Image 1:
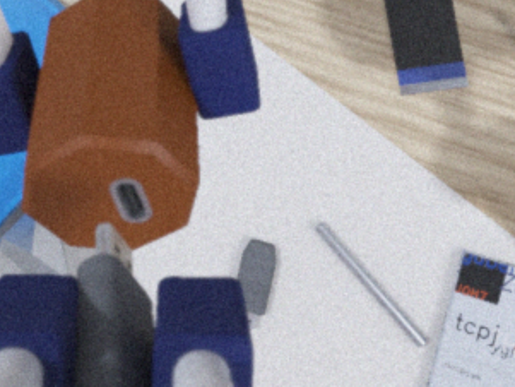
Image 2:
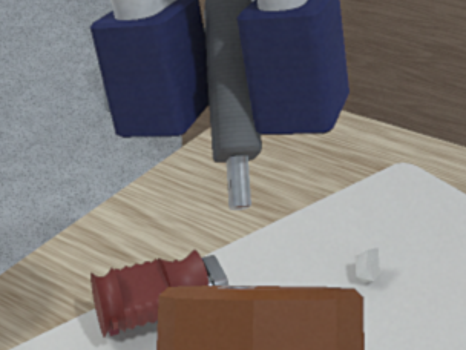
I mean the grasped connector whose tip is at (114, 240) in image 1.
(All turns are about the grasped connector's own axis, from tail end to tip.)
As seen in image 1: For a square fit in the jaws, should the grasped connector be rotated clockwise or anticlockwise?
clockwise

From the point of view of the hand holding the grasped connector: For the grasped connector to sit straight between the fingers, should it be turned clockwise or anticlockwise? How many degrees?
clockwise, 25°

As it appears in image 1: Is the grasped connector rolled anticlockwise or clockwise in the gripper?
anticlockwise

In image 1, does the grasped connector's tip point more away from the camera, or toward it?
away
